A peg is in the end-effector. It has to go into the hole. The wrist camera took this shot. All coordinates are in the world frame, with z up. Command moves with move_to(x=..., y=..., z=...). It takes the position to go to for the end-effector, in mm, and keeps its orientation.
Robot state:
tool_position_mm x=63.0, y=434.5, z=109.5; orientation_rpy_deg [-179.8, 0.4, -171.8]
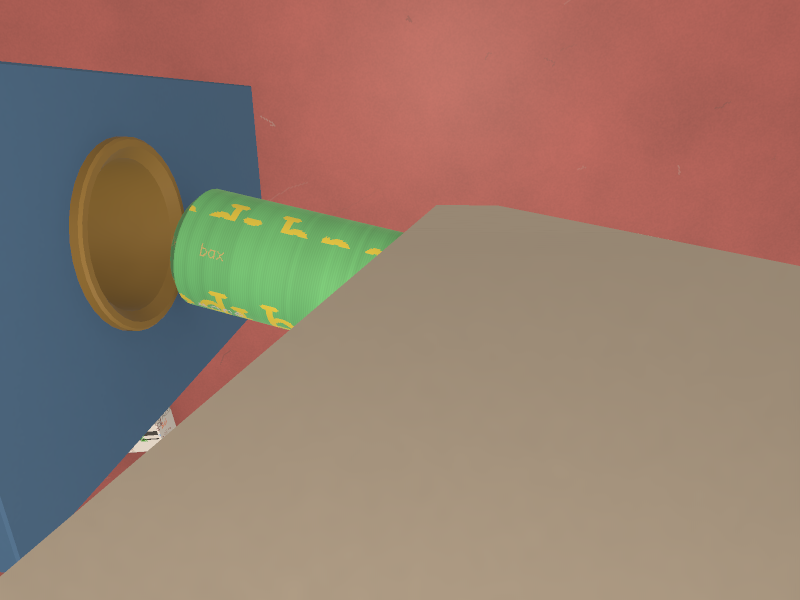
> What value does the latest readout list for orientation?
[-179.8, 0.4, -171.8]
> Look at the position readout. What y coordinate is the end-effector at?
434.5
